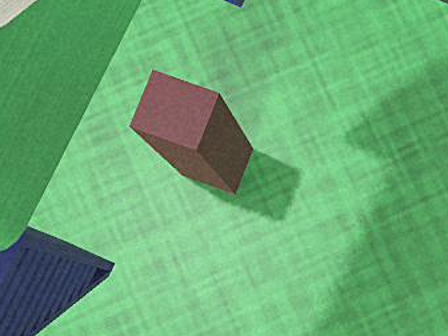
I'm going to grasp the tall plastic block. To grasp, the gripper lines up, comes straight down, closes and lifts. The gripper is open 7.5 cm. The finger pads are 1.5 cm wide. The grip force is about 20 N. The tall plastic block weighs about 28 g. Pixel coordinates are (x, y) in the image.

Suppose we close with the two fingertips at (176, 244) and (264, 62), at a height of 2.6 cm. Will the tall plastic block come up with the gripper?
Yes
